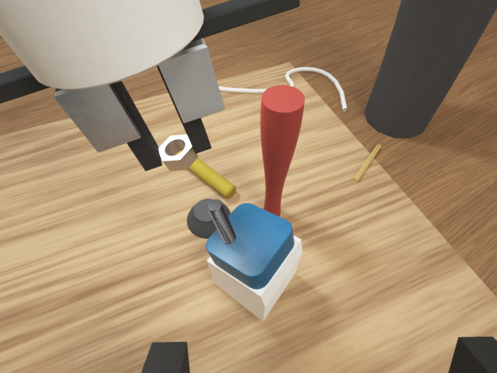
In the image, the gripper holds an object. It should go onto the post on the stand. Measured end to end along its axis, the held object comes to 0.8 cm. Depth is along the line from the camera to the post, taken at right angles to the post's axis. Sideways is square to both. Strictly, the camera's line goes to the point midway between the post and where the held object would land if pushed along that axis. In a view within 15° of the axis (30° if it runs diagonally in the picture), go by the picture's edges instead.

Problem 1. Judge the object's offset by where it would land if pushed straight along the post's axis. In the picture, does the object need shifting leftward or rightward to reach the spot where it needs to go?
It needs shifting rightward.
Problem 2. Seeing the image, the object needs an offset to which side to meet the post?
The right
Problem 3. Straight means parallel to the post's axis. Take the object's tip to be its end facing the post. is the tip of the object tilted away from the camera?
yes
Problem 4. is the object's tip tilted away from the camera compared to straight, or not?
yes
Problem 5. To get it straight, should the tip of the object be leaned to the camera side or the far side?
Lean it 8.2° to the camera side.
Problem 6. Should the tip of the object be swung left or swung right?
It should be swung left.
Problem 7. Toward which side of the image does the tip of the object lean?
Right
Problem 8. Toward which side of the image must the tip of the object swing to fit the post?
Left
